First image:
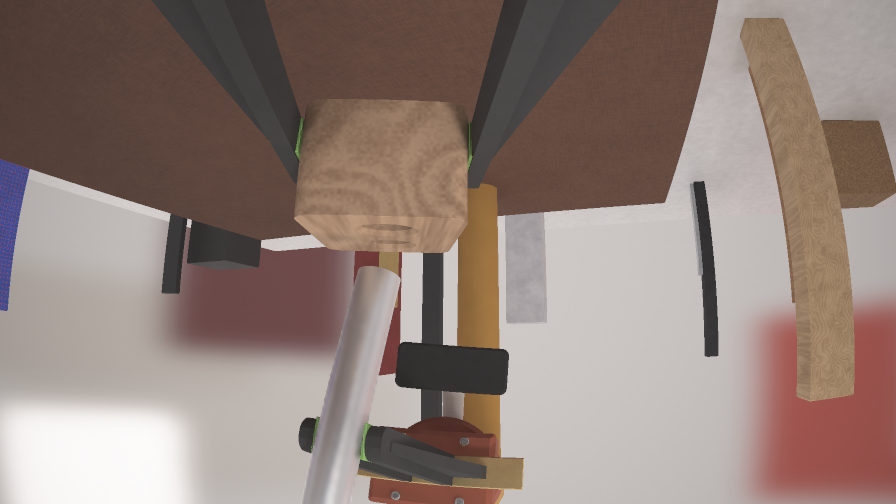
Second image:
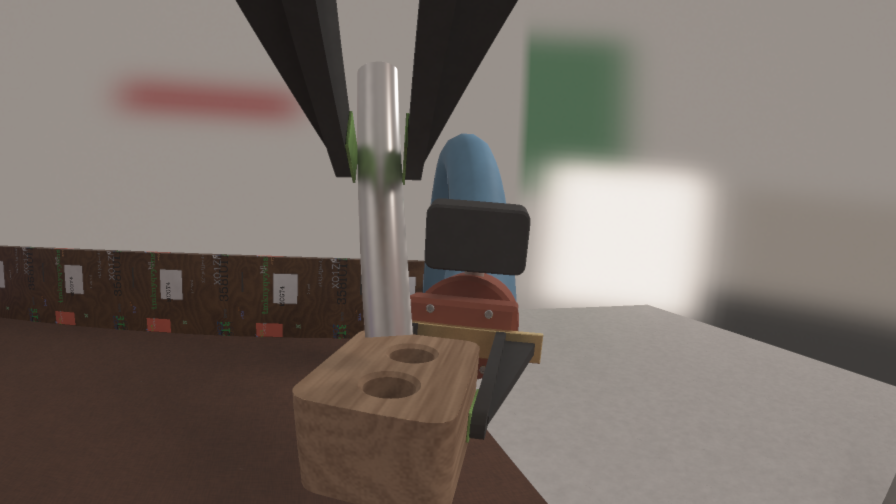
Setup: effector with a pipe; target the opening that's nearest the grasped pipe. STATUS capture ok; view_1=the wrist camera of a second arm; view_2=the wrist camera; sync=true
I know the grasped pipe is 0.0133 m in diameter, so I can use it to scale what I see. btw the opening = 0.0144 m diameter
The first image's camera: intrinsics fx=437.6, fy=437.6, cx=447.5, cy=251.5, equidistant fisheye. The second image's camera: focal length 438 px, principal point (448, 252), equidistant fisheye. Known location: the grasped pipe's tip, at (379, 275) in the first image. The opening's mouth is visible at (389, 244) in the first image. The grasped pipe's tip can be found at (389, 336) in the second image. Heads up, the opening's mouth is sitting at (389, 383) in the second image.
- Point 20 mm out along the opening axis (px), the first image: (388, 306)
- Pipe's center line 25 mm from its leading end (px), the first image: (359, 354)
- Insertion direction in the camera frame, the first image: [0.01, -0.99, 0.14]
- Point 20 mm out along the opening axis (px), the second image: (390, 312)
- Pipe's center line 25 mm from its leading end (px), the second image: (383, 247)
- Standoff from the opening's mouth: 10.8 mm
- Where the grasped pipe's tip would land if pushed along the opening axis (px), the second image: (388, 371)
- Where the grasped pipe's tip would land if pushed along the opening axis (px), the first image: (380, 240)

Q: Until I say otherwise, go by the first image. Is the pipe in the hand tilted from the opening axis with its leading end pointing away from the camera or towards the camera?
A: Away

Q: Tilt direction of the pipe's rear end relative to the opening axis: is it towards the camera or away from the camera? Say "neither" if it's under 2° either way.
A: Towards

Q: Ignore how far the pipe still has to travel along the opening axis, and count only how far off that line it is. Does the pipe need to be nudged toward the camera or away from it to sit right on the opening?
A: Away from it

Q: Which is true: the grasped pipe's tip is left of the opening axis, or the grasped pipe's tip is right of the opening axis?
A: Left

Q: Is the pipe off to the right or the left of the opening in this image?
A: The left

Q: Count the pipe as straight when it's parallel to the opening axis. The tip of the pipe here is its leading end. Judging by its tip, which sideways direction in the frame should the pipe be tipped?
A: Left
